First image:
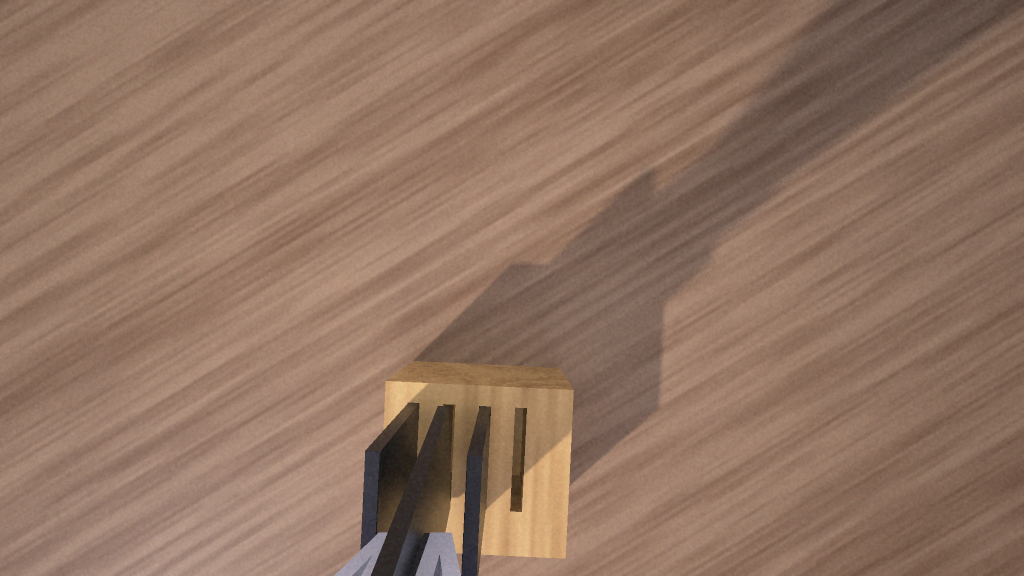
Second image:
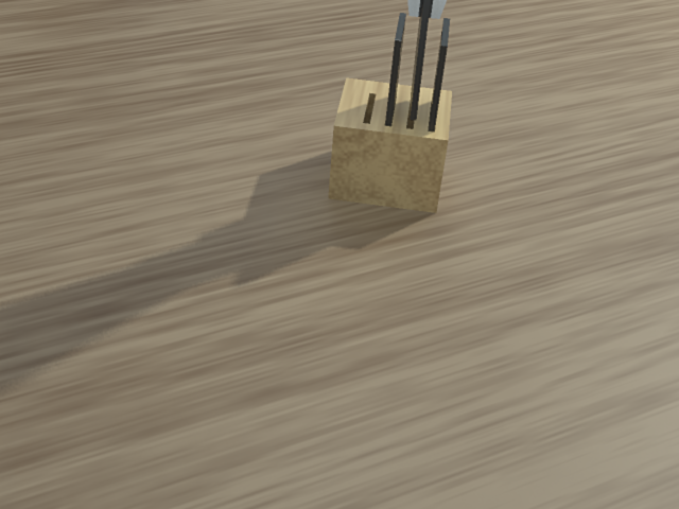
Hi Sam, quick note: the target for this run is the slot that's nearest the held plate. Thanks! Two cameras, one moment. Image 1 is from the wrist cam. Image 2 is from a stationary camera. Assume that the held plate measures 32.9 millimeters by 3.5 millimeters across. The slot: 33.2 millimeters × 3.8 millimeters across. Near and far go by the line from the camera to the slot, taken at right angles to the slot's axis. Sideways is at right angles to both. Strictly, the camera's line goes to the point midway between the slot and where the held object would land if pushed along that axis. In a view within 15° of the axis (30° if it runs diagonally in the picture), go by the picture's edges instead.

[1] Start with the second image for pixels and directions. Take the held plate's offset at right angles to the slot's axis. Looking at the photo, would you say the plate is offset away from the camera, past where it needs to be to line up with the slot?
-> No
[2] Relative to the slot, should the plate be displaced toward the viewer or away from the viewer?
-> Away from the viewer
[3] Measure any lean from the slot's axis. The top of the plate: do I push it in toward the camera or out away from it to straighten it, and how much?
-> In toward the camera, 6 degrees
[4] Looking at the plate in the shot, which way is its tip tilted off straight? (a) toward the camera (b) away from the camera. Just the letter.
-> a
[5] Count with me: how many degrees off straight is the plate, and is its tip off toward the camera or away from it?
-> 6 degrees, toward the camera.
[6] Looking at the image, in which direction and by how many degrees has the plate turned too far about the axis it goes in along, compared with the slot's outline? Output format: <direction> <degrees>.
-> counterclockwise 3
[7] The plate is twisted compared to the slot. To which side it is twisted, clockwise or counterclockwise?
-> Counterclockwise
